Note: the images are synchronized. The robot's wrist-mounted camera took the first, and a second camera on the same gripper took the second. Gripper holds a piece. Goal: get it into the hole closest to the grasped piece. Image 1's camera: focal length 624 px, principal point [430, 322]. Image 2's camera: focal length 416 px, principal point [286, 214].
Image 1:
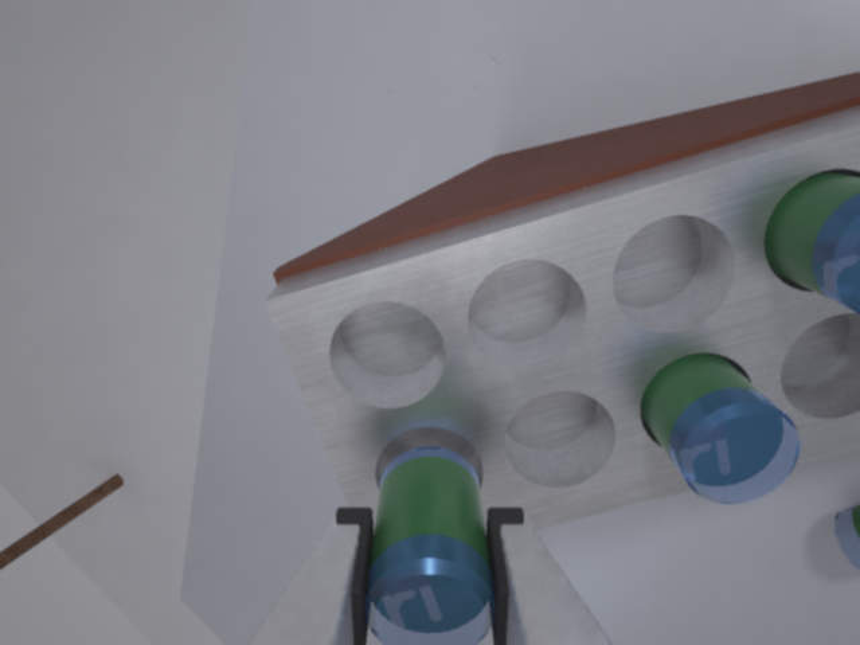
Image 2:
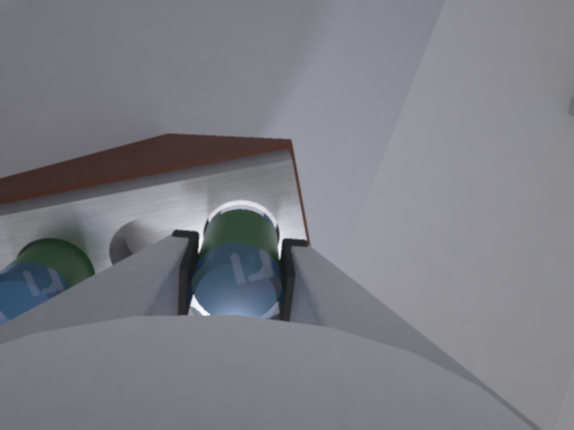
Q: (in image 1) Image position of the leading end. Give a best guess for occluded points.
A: [429, 485]
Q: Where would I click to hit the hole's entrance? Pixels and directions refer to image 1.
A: [429, 474]
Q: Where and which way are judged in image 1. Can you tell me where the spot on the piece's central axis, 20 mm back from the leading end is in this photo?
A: [429, 535]
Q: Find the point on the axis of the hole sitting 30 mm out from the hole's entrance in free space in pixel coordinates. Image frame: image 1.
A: [429, 551]
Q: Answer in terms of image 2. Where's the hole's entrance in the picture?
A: [241, 236]
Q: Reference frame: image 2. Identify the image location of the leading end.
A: [241, 236]
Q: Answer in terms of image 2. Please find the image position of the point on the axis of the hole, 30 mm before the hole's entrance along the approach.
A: [238, 274]
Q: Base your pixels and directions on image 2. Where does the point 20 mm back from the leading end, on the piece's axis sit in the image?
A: [239, 259]
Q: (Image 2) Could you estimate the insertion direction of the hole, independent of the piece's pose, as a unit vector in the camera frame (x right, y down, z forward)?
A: [-0.07, -0.34, 0.94]
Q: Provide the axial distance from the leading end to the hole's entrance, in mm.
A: 2.8
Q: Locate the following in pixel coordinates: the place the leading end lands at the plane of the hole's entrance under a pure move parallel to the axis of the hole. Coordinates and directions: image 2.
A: [241, 233]
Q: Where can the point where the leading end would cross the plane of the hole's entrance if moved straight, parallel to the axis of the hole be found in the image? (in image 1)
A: [429, 479]
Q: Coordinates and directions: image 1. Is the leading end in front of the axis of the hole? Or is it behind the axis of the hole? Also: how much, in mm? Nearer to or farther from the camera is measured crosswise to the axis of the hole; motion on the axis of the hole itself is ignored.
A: 1.4 mm behind
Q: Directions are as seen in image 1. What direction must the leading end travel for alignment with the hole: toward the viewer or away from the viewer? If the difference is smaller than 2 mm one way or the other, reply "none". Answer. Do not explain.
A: none
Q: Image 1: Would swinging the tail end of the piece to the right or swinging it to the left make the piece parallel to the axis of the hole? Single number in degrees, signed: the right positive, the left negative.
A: 0
